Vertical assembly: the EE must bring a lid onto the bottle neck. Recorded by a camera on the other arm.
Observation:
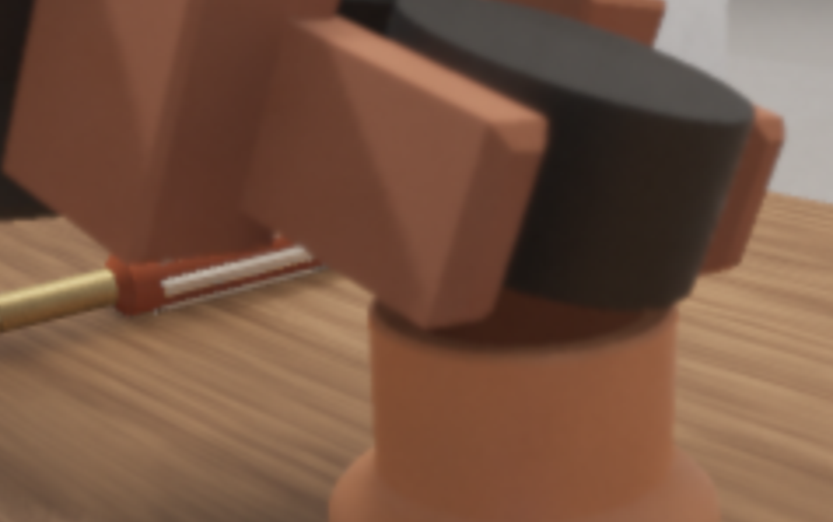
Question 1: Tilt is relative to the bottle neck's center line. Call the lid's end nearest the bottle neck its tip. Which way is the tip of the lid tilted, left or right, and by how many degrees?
Left, 17.6 degrees

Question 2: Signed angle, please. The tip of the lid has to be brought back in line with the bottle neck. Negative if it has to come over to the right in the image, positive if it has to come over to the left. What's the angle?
-17.6°
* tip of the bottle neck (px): (522, 300)
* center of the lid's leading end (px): (521, 229)
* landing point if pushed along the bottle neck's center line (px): (522, 299)

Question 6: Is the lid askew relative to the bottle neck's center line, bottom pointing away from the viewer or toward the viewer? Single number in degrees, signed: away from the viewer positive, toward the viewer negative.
1.6

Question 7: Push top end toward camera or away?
away
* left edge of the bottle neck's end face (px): (374, 301)
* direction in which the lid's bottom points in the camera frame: [-0.28, 0.91, 0.32]
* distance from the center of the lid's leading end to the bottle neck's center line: 0 mm
